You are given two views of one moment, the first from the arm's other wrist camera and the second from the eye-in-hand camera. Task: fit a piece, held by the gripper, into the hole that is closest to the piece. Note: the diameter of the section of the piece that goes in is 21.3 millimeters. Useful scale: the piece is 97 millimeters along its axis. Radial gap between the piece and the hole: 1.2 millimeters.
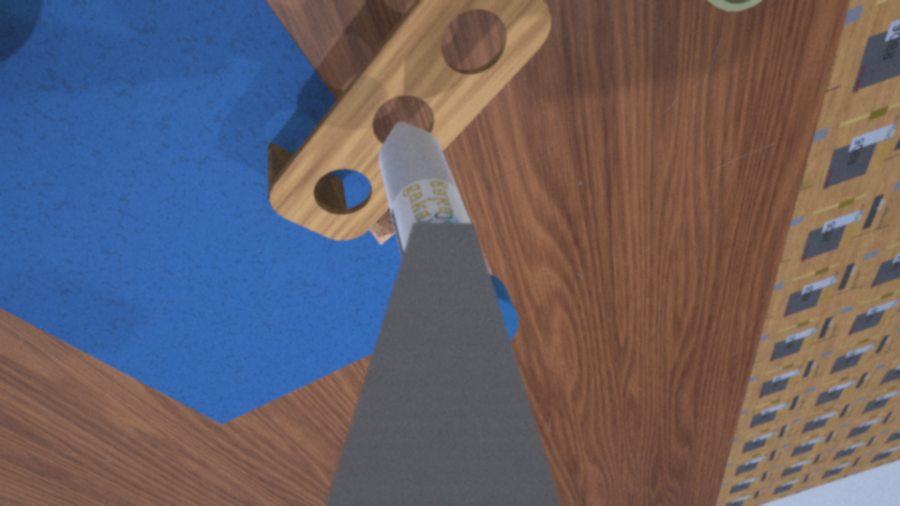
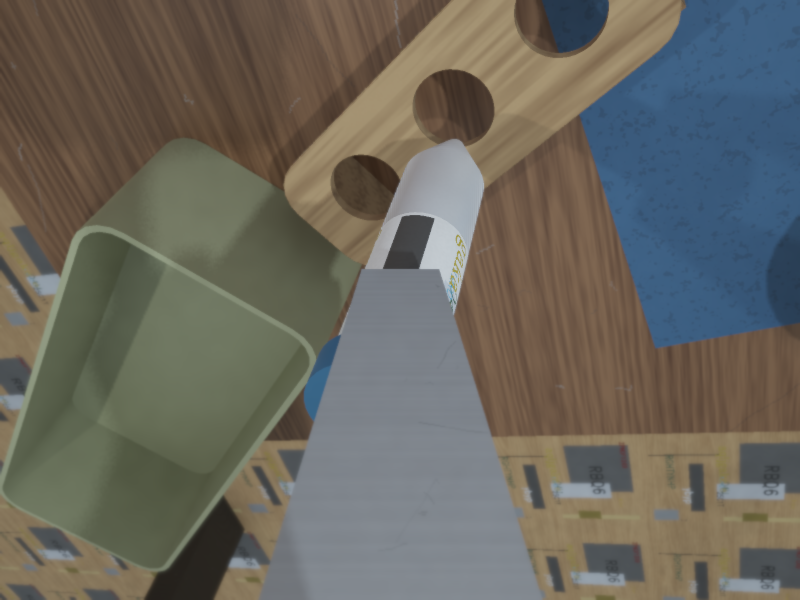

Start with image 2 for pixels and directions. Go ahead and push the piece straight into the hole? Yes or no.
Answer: No. Tilt the piece's back end 3 deg to the near side, pivoting on its tip. Move the piece 4.1 mm left and 4.8 mm to the near side. Then push it straight in.
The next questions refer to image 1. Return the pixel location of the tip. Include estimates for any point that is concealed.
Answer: (401, 128)
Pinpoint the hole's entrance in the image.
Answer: (403, 123)
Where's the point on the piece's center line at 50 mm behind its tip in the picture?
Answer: (428, 212)
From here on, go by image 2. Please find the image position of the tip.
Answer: (454, 147)
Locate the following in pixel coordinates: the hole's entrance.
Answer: (453, 109)
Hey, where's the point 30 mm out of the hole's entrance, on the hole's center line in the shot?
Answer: (434, 158)
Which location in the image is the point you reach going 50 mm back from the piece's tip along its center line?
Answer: (420, 256)
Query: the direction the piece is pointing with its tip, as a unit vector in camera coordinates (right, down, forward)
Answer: [0.21, -0.66, 0.72]
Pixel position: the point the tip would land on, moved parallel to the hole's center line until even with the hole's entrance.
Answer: (461, 129)
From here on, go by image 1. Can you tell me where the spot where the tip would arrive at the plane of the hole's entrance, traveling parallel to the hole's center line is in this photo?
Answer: (396, 111)
